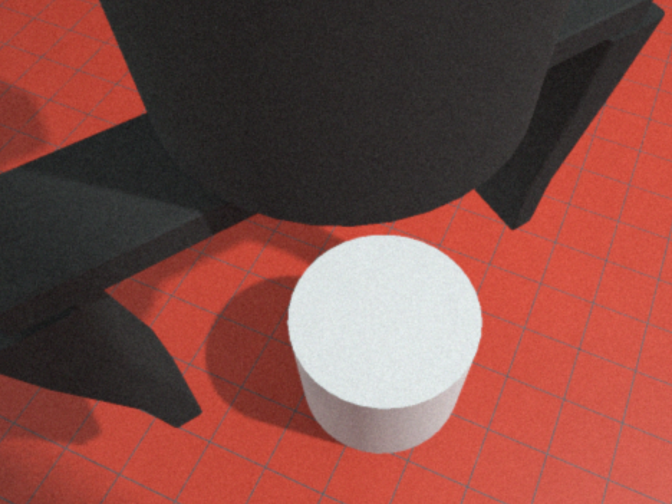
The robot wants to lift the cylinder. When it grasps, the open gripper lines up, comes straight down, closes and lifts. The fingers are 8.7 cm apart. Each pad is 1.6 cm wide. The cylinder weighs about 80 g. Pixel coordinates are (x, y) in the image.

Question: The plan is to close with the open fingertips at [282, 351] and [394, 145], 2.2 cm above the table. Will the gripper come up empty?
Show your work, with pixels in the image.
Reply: Way in: a finger hits the cylinder at [297, 329].
Answer: Yes.
